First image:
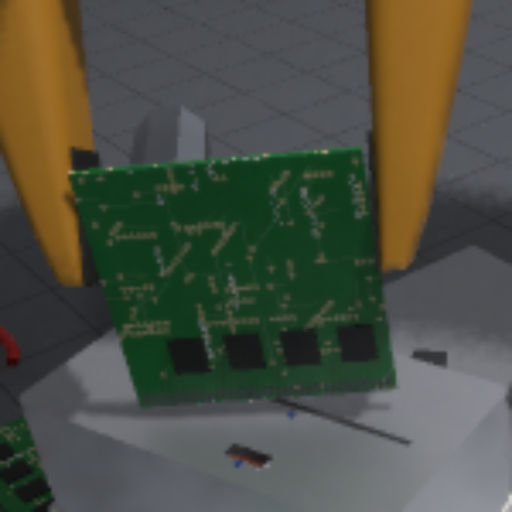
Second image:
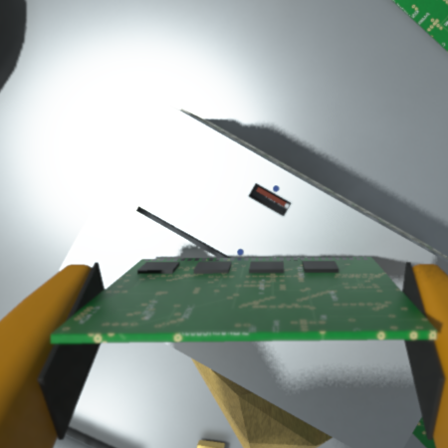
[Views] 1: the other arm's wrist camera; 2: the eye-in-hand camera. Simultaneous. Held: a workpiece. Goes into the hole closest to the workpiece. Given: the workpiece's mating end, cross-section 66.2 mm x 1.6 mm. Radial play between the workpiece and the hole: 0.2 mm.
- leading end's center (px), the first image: (268, 397)
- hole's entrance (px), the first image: (300, 407)
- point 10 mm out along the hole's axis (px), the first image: (295, 375)
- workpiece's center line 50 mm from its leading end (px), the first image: (227, 219)
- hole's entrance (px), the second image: (234, 262)
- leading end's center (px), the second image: (257, 260)
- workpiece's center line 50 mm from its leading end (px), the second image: (249, 311)
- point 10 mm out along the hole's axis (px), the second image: (230, 269)
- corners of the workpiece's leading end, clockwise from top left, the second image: (146, 258), (367, 256), (367, 262), (146, 263)
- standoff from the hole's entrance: 4.7 mm
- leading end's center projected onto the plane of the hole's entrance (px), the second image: (258, 257)
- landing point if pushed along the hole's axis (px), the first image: (271, 412)
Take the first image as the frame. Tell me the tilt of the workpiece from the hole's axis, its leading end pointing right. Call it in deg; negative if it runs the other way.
2.1
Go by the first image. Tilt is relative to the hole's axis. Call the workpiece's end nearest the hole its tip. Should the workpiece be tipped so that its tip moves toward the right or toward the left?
Its tip should move toward the left.
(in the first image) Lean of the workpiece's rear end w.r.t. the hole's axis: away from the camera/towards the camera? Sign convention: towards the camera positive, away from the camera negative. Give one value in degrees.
-2.0
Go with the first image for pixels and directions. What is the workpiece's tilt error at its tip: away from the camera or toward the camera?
The tip is off by 2.0° toward the camera.
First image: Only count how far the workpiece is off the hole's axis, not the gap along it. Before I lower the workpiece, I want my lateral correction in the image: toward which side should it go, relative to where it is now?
The right.
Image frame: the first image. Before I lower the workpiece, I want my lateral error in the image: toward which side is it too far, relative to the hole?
The left.
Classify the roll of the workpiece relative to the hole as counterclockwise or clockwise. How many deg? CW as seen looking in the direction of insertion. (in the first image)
counterclockwise, 29.4 deg
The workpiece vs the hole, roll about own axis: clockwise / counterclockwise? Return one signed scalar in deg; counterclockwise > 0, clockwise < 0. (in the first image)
29.4
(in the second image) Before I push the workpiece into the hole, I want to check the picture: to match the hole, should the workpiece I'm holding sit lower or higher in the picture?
lower
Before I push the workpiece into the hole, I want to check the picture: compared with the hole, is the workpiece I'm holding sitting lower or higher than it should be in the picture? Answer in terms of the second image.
higher
